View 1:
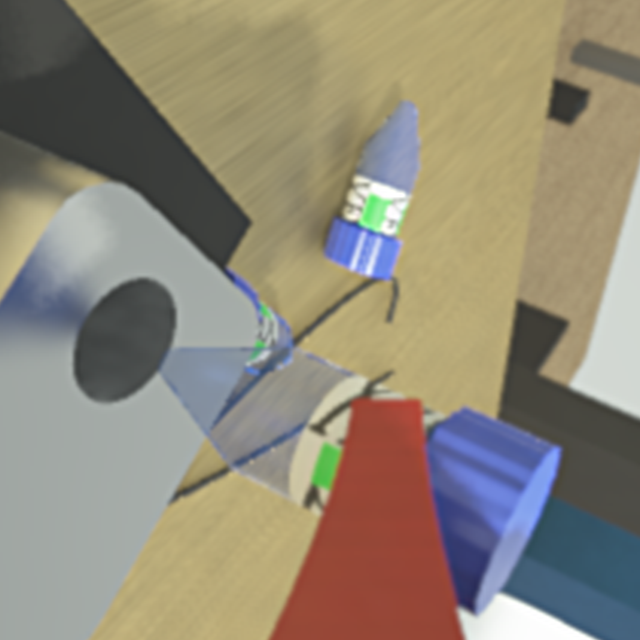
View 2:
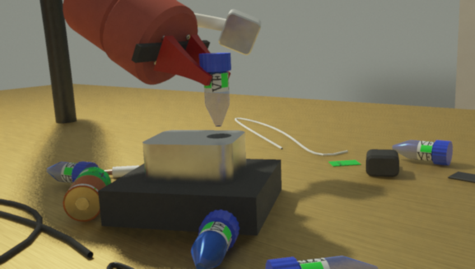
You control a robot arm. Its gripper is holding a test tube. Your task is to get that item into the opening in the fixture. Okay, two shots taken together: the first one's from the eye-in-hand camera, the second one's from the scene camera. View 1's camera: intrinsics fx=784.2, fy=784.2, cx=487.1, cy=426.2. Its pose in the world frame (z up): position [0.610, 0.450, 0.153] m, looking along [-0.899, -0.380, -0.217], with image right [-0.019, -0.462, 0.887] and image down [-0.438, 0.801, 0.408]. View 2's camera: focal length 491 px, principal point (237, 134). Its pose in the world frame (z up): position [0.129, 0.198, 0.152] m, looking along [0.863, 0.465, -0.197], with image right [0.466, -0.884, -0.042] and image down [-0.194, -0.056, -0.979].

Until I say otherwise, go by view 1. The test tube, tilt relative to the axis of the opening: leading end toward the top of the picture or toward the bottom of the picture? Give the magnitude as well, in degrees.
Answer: 0 degrees
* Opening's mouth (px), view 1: (128, 341)
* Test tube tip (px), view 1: (171, 362)
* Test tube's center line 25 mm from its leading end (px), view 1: (297, 424)
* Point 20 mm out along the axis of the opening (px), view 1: (225, 389)
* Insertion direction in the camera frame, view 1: [-0.89, -0.41, 0.22]
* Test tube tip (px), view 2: (218, 126)
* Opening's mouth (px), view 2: (218, 135)
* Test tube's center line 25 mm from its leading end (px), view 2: (217, 98)
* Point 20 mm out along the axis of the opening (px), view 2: (217, 113)
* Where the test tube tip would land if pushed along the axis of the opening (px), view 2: (219, 135)
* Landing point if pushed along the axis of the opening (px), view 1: (128, 341)

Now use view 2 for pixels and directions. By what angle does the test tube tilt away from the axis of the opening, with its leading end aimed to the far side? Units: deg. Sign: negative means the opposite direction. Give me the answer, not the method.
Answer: 0
